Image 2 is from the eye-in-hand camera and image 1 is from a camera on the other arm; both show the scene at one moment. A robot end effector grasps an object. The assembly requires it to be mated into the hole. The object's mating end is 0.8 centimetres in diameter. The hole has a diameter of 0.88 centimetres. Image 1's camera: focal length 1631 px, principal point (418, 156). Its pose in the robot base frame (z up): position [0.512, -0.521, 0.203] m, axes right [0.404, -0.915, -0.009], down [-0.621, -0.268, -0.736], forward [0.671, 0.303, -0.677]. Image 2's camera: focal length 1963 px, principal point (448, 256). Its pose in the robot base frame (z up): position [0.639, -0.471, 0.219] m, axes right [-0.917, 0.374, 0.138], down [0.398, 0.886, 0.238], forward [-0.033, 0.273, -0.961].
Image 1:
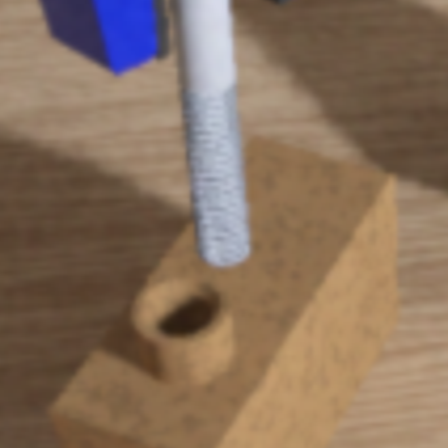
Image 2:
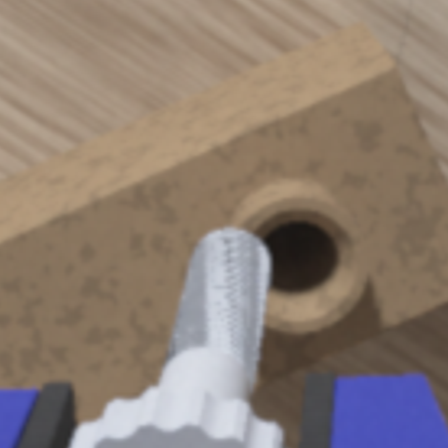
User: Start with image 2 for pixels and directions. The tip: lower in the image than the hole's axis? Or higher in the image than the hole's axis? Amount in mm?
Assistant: Higher, 2.5 mm
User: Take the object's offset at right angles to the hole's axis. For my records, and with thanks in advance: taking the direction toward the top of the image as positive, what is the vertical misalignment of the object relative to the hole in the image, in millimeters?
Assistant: +2.5 mm
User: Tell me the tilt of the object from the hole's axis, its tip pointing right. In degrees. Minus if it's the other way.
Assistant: 6
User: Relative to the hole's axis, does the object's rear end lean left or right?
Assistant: Left
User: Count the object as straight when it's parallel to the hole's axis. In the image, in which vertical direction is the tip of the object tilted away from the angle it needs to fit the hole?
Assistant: Up
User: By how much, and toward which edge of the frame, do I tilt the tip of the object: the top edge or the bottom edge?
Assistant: 7° toward the bottom edge
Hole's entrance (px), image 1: (180, 307)
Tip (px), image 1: (223, 250)
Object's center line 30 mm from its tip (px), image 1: (205, 73)
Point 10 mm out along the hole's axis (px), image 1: (173, 261)
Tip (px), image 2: (231, 265)
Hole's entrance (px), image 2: (298, 265)
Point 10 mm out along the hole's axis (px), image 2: (305, 289)
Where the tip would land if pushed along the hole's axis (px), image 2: (228, 244)
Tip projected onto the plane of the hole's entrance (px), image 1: (228, 291)
